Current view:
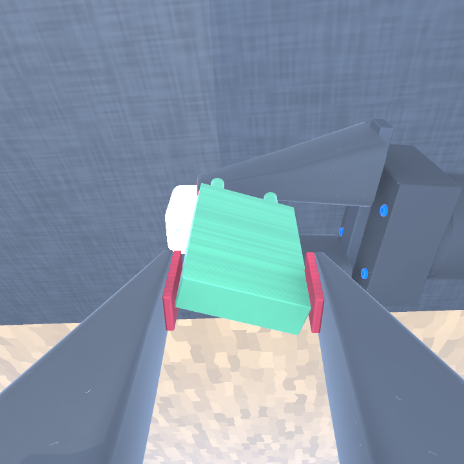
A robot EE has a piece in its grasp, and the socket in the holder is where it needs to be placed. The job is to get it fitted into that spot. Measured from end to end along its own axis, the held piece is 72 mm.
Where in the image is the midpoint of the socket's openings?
(206, 235)

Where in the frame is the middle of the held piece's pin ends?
(244, 190)

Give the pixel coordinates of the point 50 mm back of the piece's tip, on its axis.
(243, 260)

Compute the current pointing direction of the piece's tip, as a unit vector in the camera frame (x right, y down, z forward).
[0.03, -0.52, 0.85]

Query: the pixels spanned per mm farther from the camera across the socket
1.9

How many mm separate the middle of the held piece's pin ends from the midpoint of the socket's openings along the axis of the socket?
1.4 mm

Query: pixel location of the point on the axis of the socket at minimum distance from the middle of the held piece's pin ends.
(206, 236)

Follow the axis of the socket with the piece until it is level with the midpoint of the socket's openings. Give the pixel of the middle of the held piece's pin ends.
(244, 188)

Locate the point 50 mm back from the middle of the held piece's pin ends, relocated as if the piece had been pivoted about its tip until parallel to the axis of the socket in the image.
(243, 260)

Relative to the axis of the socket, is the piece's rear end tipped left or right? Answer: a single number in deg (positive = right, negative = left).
0.0

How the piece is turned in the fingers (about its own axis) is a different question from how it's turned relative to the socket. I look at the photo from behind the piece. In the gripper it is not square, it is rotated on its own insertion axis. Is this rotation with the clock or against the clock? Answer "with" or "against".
with

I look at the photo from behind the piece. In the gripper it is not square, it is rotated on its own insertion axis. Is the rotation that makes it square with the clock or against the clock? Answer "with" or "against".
against

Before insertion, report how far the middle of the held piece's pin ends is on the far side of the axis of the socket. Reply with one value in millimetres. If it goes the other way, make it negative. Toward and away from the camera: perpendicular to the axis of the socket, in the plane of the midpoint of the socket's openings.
-24.1

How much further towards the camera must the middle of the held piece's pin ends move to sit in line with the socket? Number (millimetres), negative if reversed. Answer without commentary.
-24.1

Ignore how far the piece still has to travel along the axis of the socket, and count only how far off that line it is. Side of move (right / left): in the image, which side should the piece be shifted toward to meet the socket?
Left

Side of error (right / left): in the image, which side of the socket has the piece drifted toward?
Right

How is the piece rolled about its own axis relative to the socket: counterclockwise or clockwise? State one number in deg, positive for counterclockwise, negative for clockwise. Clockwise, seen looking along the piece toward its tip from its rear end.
-15.9

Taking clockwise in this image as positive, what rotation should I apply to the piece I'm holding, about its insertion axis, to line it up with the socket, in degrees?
-15.9°
